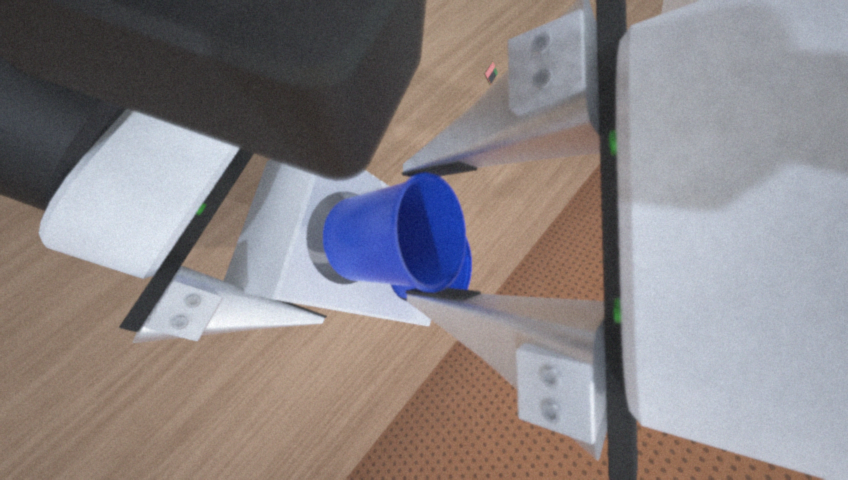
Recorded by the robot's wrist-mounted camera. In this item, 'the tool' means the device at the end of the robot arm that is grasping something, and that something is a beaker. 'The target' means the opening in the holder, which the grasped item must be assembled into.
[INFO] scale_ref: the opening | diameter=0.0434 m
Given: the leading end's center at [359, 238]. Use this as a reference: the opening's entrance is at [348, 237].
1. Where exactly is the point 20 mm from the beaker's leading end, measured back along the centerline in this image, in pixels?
[390, 236]

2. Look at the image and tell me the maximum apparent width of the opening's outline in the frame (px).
93 px

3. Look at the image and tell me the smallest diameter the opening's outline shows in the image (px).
76 px

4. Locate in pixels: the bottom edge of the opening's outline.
[349, 284]

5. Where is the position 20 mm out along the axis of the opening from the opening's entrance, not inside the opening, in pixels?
[378, 237]

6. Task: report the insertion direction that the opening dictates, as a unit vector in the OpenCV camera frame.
[-0.80, 0.02, 0.61]

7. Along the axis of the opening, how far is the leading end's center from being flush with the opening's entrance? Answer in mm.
4 mm

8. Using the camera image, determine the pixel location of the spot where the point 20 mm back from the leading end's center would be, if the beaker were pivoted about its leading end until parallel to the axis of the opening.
[390, 238]

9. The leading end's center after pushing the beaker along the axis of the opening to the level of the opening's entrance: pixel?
[353, 238]

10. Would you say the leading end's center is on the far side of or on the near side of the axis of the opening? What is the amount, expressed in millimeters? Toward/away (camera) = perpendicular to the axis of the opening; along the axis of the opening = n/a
Far side, 2 mm

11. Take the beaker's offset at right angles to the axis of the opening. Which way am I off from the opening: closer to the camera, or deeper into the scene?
Deeper into the scene.

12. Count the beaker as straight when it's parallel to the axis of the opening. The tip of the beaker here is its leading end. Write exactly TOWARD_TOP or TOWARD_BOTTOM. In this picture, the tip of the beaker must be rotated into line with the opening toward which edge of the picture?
TOWARD_TOP
